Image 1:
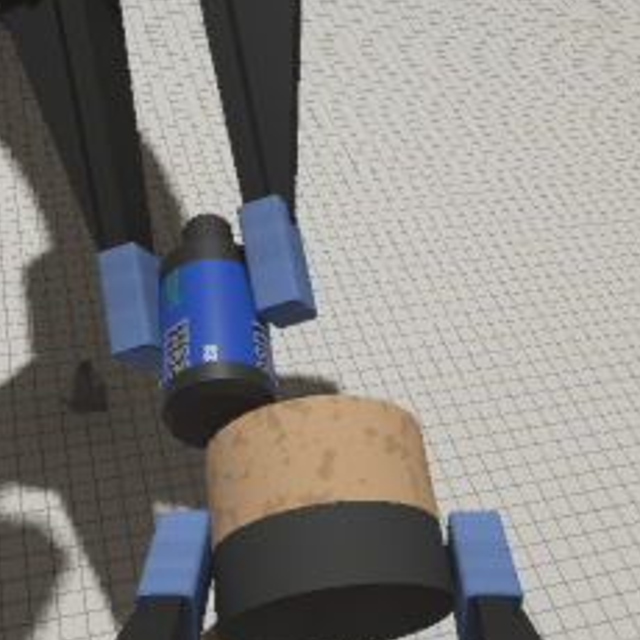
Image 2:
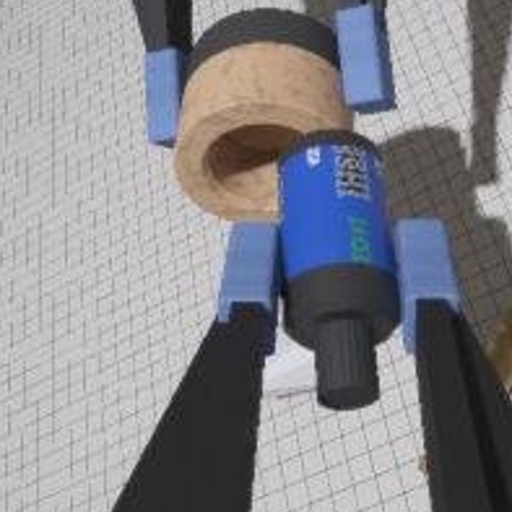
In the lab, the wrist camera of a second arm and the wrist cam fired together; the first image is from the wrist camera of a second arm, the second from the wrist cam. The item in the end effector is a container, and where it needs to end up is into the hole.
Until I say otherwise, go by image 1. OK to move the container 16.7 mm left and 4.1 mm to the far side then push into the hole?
Not yet. That move goes the wrong way. Swing the container's rear end 8 degrees to the near side, pivoting on its leading end. Shift the container 16.7 mm right and 4.1 mm to the far side. Then guide it straight in.
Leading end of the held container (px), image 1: (221, 423)
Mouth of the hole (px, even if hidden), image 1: (314, 448)
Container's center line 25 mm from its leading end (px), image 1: (214, 323)
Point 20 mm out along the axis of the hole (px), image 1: (301, 359)
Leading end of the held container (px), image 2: (329, 154)
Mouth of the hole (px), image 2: (265, 169)
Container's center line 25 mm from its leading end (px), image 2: (337, 258)
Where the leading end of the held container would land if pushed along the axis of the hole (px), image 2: (328, 137)
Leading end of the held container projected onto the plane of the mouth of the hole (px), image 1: (223, 448)
